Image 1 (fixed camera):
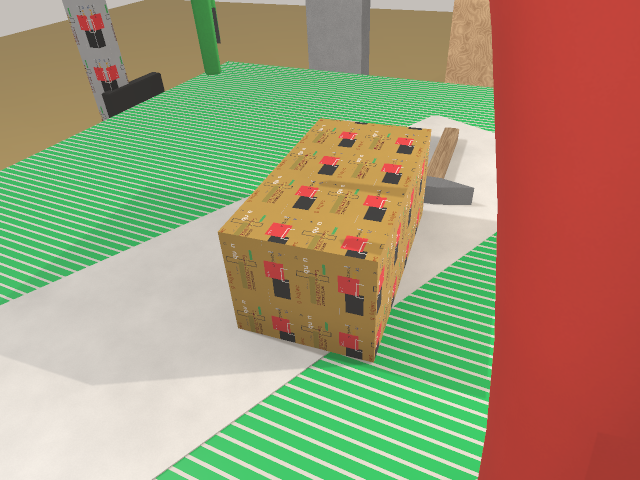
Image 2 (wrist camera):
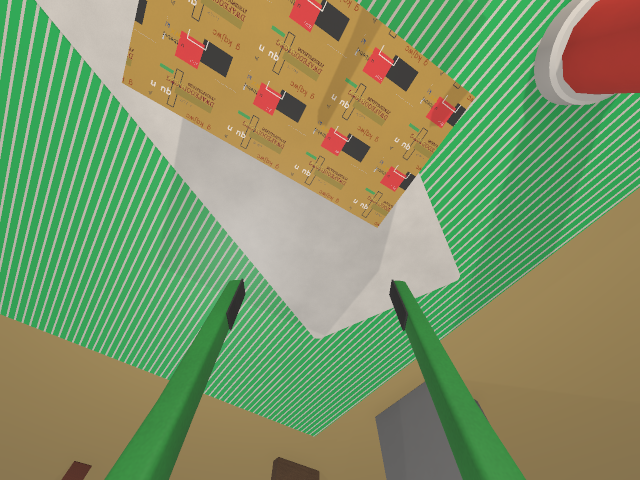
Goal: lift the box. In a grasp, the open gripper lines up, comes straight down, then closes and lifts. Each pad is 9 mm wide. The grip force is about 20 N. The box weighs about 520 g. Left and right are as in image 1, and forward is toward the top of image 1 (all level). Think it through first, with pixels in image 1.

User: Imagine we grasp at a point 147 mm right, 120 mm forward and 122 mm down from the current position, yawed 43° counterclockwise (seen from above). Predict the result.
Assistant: Open fingertips: (376, 138) and (437, 153)
Their height above the table: 70 mm
Way in: clear.
The fingers overlap it by 23 mm from their tips.
They only catch its edge, so the first finger pushes it aside.
Answer: A finger catches its edge, and pushes it aside.
